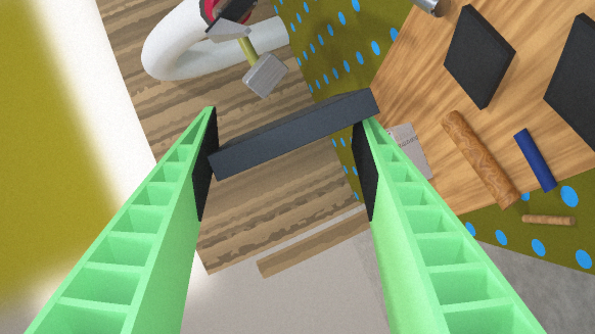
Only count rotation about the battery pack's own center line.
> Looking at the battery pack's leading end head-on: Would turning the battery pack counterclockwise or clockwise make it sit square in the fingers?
Counterclockwise
